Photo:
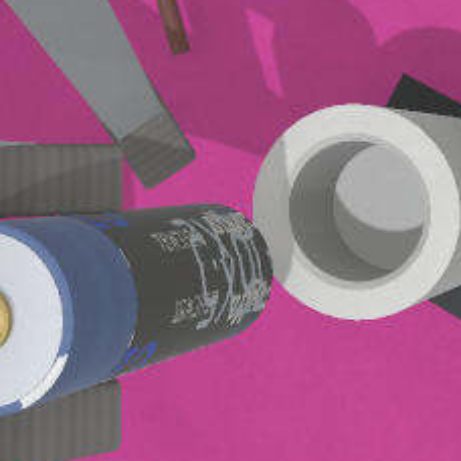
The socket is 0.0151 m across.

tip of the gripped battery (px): (209, 271)
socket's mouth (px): (353, 211)
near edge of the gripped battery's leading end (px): (272, 260)
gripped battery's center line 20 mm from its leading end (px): (136, 286)
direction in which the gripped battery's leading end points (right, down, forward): [0.35, 0.12, 0.93]

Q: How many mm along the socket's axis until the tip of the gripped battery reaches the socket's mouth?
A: Unclear from nearly end-on: roughly 5 to 23 mm. A look from the side would help.
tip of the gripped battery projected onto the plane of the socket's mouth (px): (232, 266)
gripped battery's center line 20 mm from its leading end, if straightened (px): (137, 286)

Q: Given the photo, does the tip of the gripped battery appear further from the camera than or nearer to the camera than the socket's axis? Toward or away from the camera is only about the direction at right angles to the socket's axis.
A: further

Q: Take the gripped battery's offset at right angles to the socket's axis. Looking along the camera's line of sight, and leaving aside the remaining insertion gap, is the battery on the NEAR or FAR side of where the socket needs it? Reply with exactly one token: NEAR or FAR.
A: FAR

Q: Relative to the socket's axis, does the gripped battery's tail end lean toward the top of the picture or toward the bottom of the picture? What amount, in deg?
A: 0°

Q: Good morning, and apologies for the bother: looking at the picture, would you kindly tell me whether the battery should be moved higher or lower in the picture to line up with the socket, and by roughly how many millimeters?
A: Higher, by 4 mm

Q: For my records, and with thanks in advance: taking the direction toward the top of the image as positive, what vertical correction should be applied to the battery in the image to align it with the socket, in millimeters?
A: +4 mm
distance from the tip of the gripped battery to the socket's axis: 15 mm
